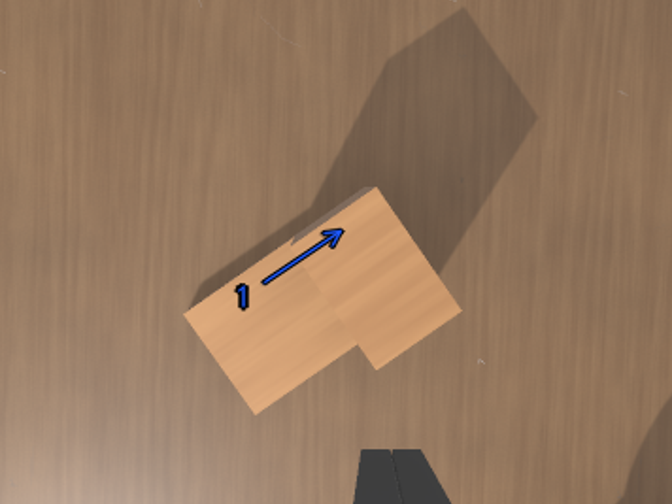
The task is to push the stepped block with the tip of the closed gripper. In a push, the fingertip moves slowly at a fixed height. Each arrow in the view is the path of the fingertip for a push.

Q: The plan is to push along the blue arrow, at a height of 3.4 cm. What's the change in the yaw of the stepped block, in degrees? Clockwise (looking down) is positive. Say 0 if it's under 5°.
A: 27
